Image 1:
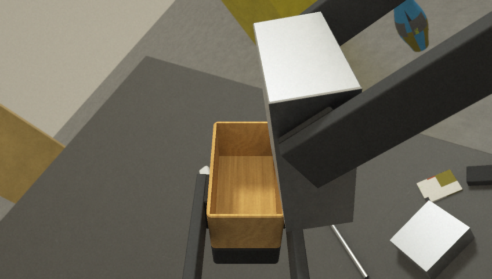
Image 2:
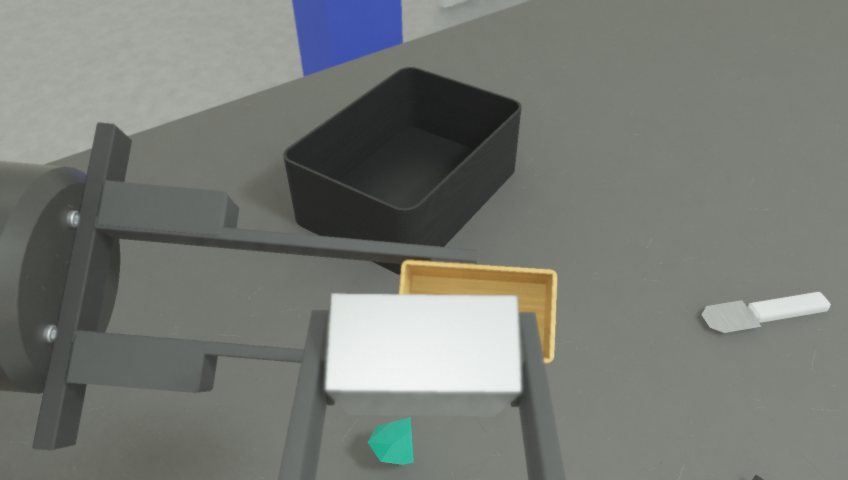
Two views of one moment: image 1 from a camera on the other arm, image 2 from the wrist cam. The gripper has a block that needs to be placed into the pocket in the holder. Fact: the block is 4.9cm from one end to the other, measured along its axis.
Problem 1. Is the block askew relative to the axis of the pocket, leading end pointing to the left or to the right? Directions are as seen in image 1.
right

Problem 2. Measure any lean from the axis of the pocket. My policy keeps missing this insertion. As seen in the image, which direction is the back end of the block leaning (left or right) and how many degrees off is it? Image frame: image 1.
Left, 9 degrees

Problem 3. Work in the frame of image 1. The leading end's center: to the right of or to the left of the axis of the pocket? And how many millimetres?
22.2 mm right

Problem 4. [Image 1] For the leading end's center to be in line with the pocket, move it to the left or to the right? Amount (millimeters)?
22.2 mm left

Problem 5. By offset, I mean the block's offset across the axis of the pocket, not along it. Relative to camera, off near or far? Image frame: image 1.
Near

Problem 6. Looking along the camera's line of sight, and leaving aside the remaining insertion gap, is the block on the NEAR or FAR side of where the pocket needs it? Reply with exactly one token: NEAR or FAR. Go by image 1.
NEAR

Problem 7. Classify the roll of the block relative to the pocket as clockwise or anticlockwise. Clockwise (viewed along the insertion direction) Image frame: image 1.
anticlockwise

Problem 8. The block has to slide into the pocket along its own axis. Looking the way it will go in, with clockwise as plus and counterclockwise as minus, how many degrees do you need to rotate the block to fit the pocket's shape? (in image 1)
+4°

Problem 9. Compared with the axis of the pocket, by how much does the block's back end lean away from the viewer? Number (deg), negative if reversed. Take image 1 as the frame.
4

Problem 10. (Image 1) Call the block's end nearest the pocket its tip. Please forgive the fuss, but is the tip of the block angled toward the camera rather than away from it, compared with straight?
Yes
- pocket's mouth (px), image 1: (246, 163)
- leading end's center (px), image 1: (306, 179)
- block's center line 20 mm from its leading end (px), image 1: (304, 135)
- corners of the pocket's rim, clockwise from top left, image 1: (216, 123), (275, 123), (282, 213), (209, 213)
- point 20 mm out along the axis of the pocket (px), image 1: (246, 126)
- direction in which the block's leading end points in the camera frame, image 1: [0.15, 0.73, 0.67]
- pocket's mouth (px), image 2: (475, 310)
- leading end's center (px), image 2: (422, 378)
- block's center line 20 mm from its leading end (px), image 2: (422, 365)
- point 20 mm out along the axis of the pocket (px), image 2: (475, 301)
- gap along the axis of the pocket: 8.3 mm
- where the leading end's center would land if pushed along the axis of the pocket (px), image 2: (424, 378)
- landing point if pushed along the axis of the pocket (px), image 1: (304, 193)

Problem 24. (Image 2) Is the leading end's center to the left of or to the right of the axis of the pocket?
left

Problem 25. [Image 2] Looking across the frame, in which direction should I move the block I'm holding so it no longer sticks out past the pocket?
To the right.
